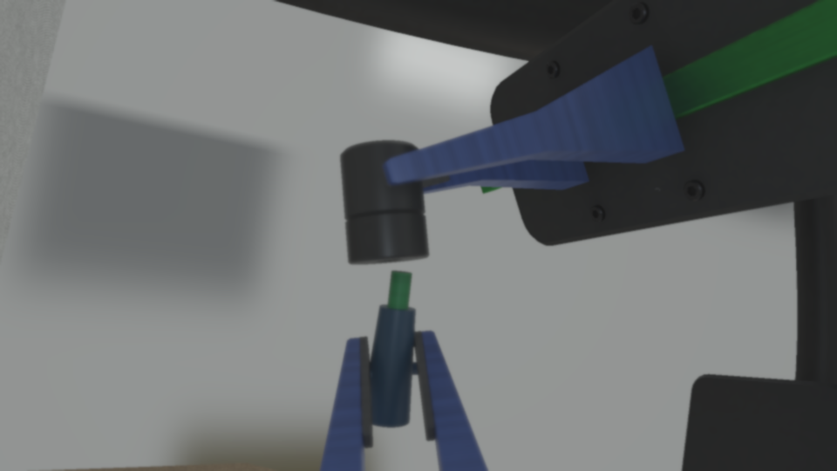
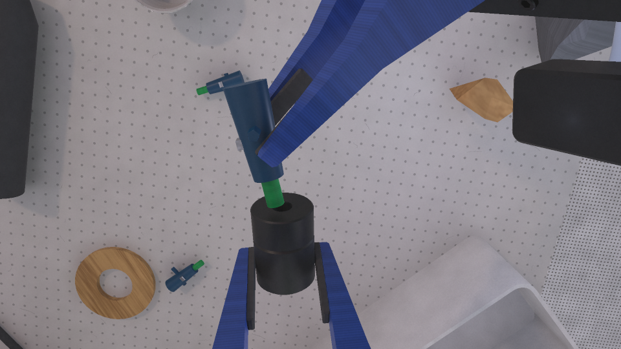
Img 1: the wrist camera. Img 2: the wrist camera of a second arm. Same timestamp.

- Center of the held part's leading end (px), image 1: (401, 271)
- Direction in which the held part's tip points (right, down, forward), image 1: [0.11, -0.99, 0.00]
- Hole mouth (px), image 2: (282, 206)
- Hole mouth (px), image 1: (389, 260)
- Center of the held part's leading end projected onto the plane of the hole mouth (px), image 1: (400, 260)
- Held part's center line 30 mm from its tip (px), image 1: (386, 409)
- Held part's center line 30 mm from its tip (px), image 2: (246, 91)
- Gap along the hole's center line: 2.4 mm
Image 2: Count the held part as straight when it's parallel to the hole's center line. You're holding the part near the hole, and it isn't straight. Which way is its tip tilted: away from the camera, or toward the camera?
toward
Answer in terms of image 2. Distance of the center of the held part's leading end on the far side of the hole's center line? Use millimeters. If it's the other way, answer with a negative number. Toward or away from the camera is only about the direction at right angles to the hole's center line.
-3.3
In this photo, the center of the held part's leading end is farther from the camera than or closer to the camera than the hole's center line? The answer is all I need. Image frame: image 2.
Closer
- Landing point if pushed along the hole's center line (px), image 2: (276, 212)
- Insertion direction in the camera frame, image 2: [0.02, 0.91, 0.41]
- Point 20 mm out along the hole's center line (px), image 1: (397, 356)
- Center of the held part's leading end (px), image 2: (276, 204)
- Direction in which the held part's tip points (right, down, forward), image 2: [0.21, 0.93, 0.29]
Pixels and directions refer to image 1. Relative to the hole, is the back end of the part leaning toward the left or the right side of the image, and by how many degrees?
Toward the left side, 11.4 degrees
